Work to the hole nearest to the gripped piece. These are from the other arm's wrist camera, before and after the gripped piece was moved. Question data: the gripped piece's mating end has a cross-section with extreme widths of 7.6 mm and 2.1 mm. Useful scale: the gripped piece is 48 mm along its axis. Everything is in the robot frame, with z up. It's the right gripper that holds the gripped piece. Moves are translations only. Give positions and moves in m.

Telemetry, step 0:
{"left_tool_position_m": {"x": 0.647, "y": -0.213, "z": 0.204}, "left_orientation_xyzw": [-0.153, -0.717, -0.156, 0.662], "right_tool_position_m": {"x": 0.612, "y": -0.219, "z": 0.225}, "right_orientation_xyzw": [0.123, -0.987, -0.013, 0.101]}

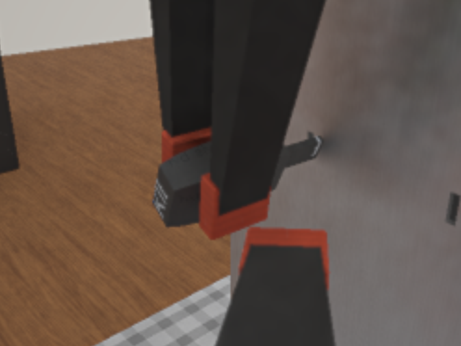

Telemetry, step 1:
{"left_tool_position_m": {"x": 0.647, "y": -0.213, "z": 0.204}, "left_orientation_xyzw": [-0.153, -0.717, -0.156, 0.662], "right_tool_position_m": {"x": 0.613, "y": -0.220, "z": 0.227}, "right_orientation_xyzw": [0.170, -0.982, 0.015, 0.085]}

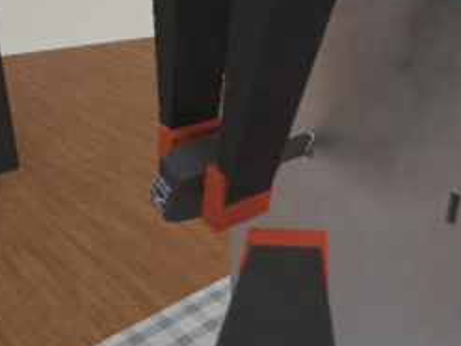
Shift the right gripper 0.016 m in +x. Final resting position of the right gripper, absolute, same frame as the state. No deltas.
{"x": 0.629, "y": -0.220, "z": 0.227}
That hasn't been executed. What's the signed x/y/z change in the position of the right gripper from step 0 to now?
{"x": 0.001, "y": -0.001, "z": 0.002}
